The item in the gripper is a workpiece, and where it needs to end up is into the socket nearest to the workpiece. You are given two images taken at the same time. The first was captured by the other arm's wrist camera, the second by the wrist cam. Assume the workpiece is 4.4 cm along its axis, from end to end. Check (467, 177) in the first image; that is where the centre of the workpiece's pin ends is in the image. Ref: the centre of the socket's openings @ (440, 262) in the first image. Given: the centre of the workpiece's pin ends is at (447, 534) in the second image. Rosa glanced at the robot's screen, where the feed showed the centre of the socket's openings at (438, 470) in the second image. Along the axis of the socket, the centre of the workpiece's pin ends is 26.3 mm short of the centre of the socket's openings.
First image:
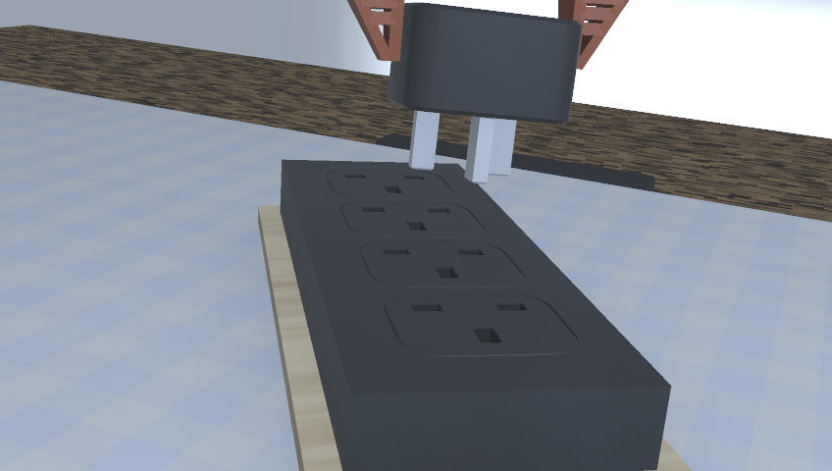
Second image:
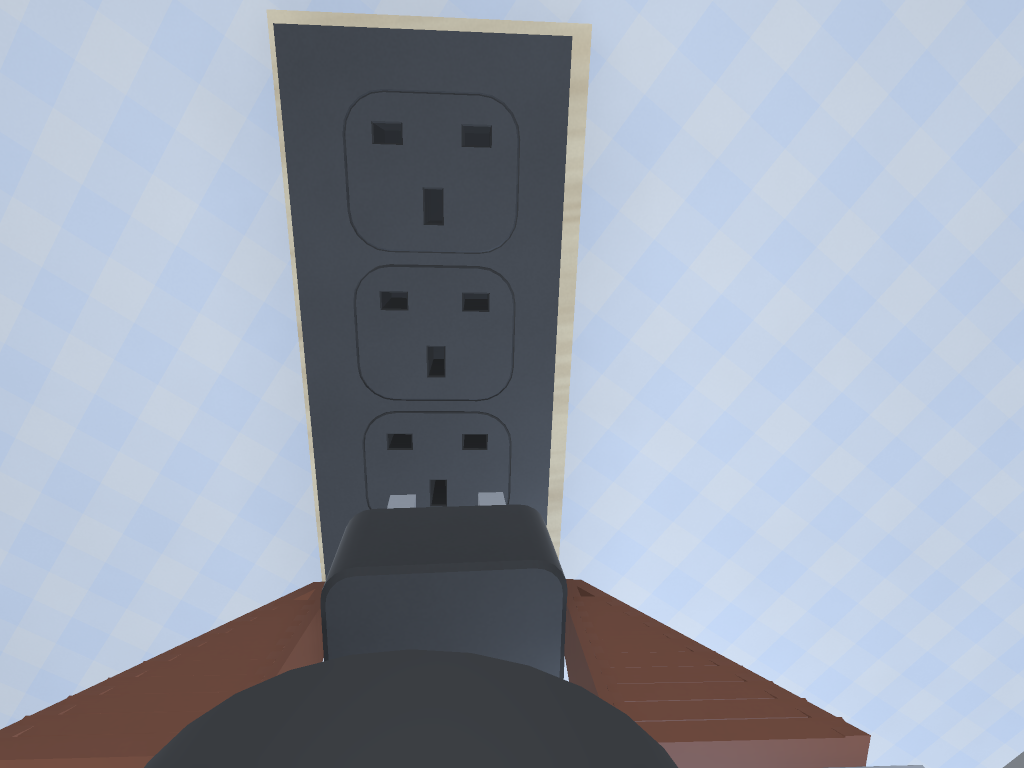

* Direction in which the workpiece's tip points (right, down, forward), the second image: [-0.11, -0.21, 0.97]
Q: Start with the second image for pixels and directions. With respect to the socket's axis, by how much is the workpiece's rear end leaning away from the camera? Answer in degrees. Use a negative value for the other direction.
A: -7
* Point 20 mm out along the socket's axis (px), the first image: (446, 194)
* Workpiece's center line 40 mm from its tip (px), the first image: (486, 26)
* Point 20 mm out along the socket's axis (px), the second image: (432, 505)
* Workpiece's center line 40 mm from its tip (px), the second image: (447, 634)
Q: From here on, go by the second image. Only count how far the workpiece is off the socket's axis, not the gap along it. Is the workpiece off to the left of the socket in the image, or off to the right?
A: It's off to the right.
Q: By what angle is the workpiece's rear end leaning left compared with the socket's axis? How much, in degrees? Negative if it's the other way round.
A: -3
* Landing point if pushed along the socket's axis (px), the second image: (452, 484)
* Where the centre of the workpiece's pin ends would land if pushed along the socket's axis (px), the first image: (459, 268)
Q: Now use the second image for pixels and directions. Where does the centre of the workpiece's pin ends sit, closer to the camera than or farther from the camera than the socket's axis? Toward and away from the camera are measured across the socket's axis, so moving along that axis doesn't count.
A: Farther
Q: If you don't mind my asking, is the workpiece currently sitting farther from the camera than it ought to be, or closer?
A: farther
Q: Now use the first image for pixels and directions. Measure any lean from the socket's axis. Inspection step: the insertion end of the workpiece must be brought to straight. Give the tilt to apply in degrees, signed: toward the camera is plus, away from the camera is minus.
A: -7°
